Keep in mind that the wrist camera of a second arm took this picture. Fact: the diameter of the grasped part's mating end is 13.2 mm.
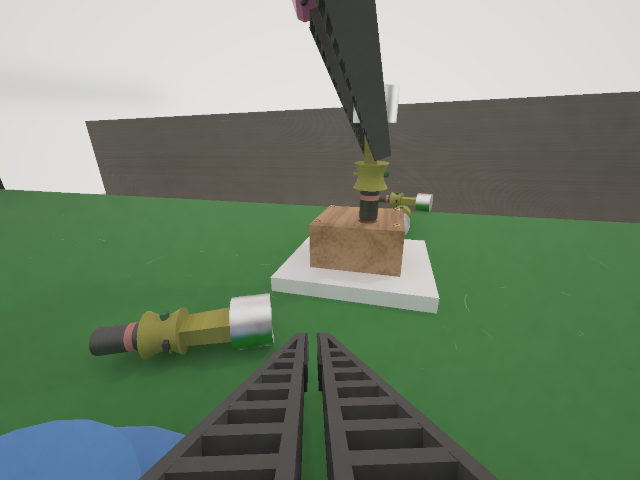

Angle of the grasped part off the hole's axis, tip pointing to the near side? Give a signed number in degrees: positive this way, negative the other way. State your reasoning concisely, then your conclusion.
If it were straight, the grasped part would be seen about 75° from end-on
It's seen about 71° from end-on
Its rear end leans 75 - 71 = 4° to the near side, so its tip points to the far side
Answer: -4

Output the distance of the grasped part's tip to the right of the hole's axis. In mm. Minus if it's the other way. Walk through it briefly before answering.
Tip at [368, 218], hole at [367, 220]
Gap along the axis ≈ 3.2 mm
Pushed straight in, it lands at [367, 222]
Its miss has a component of 0.6 px right
Scale that way ≈ 1.39 px/mm
Offset = 0.6 / 1.39 = 0.4 mm
Answer: 0.4

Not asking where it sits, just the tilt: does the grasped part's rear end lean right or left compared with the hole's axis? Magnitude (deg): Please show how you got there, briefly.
Tip at [368, 218]
30 mm back along its center line: [370, 175]
If it were straight, that would be at [370, 175]
The difference has a component of 0.7 px right
At about 1.5 px/mm, that's 0.7 / 1.5 = 0.5 mm
Its rear end leans asin(0.5 / 30) = 1° that way, so its tip points left
Answer: 1 degree right

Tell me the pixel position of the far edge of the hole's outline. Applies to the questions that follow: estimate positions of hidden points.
[367, 218]

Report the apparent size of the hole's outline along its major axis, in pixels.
19

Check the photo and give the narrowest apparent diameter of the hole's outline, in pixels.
5

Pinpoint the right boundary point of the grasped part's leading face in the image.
[377, 218]

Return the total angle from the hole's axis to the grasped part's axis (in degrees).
4
